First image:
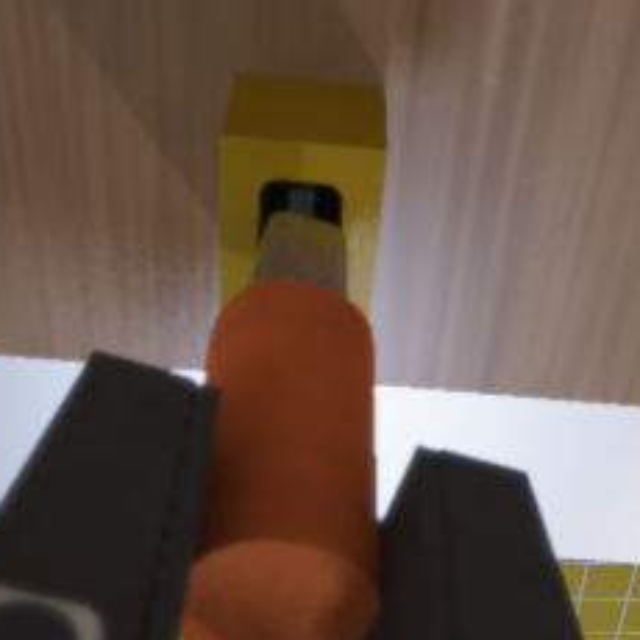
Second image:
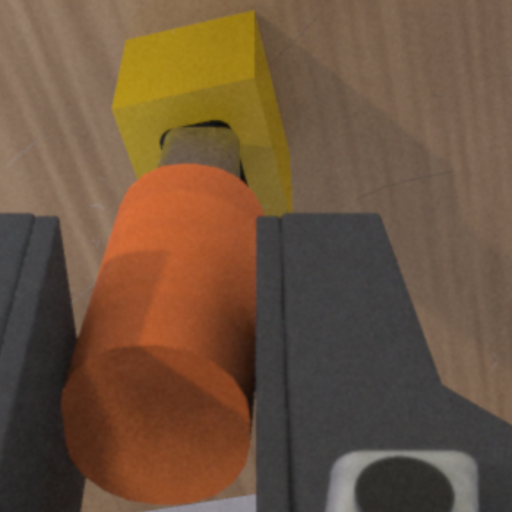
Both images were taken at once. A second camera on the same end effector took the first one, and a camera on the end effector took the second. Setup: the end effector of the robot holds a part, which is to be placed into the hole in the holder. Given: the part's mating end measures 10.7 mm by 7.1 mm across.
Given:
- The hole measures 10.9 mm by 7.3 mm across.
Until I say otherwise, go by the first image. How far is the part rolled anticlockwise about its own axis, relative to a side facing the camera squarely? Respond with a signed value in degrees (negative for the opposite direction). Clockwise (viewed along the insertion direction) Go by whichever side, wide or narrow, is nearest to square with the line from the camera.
-13
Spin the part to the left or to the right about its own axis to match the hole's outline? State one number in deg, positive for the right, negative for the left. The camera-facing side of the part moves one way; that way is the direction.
-13
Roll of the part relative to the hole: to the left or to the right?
right
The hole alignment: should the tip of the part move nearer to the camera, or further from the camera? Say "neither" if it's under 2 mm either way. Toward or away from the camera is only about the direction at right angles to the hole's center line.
neither
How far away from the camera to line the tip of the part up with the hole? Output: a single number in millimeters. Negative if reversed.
-1.2
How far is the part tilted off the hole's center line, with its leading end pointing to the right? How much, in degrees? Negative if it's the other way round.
-1
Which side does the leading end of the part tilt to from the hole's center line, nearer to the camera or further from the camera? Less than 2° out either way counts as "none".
nearer
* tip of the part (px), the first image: (295, 269)
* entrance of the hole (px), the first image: (299, 241)
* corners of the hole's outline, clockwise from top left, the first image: (259, 177), (345, 185), (335, 299), (255, 293)
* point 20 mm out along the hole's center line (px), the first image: (286, 364)
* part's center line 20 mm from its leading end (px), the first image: (286, 425)
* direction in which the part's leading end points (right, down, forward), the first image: [-0.01, -0.76, 0.65]
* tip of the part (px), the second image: (203, 178)
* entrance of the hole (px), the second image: (206, 172)
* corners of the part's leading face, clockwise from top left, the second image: (164, 125), (240, 127), (240, 228), (169, 226)
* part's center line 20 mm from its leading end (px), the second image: (182, 288)
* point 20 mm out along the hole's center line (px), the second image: (198, 297)
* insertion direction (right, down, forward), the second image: [0.00, -0.67, 0.74]
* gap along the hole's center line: 3.0 mm
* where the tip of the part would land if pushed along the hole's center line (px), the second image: (204, 161)
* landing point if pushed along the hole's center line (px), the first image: (296, 253)
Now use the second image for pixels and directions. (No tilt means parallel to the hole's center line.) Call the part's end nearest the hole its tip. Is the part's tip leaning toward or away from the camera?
It's leaning away from the camera.
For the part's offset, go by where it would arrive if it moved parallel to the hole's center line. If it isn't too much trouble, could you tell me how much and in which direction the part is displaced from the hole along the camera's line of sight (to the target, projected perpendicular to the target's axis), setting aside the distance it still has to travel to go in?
1.2 mm toward the camera
